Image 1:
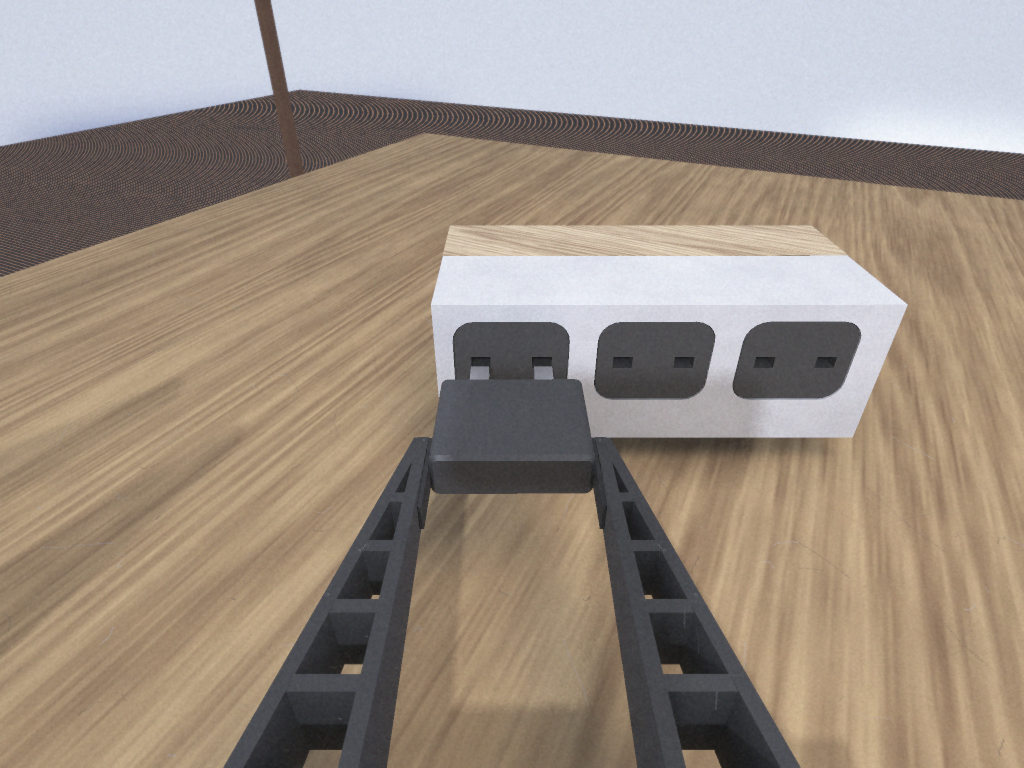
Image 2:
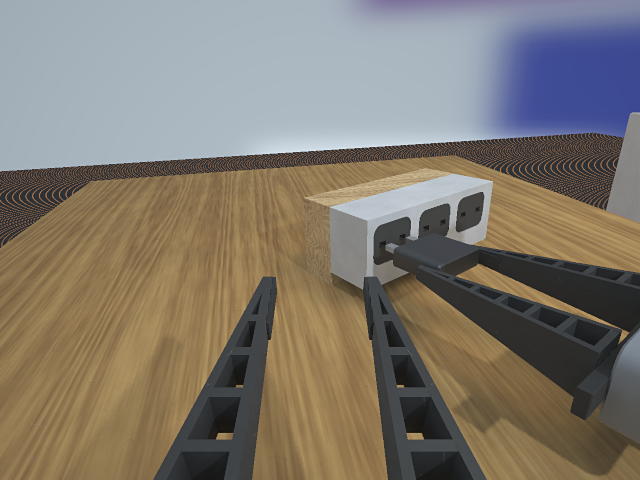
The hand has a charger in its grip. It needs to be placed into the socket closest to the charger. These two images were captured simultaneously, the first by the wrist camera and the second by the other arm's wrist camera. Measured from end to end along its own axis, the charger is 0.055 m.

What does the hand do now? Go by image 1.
It's lined up and straight, so push it straight in.
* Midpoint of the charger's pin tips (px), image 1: [511, 370]
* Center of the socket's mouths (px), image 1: [511, 362]
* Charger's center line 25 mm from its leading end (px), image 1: [511, 413]
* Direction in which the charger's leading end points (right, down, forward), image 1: [0.00, -0.56, 0.83]
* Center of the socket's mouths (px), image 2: [392, 240]
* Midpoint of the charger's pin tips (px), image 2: [397, 242]
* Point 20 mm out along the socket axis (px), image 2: [412, 248]
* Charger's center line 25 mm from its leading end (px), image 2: [424, 252]
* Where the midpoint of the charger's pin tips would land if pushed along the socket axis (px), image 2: [392, 240]
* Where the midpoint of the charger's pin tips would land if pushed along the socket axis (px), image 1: [511, 362]
